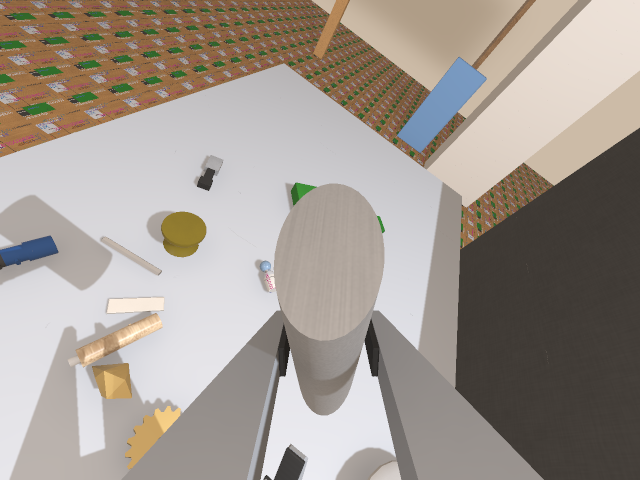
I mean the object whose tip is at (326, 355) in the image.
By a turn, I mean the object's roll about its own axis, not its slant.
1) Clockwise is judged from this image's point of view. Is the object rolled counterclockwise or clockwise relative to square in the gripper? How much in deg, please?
5° clockwise

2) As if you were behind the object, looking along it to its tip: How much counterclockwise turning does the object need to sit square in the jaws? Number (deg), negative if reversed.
5

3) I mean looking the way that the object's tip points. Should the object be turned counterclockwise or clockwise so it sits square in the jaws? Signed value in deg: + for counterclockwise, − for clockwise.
5

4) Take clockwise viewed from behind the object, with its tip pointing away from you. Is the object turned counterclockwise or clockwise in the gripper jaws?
clockwise
